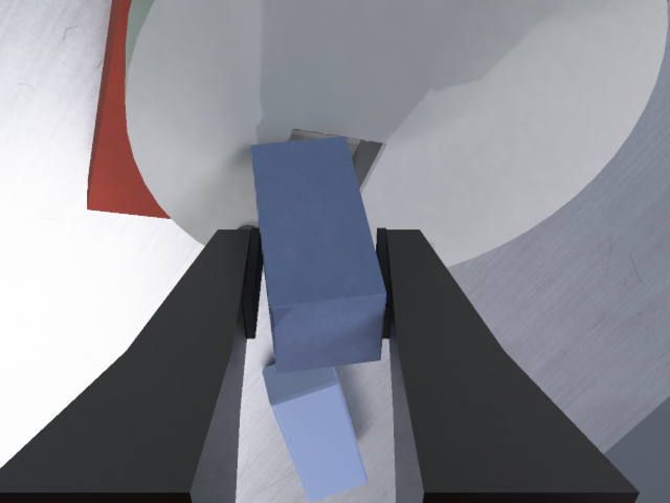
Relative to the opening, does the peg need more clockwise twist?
Yes.
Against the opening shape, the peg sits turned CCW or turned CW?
CCW
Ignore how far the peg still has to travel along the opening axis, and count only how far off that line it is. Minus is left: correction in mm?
4 mm
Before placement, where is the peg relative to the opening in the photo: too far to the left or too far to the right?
It's too far to the left.
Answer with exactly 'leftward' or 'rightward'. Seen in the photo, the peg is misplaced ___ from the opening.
leftward
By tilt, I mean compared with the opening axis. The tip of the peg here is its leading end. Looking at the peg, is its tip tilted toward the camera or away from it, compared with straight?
away
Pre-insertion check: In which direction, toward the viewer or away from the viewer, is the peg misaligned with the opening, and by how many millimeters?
Toward the viewer, 3 mm
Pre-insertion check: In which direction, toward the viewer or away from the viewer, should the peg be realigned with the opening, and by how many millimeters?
Away from the viewer, 3 mm
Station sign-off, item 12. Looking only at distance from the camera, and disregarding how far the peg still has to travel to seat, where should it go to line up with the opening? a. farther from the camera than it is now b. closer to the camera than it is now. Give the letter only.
a
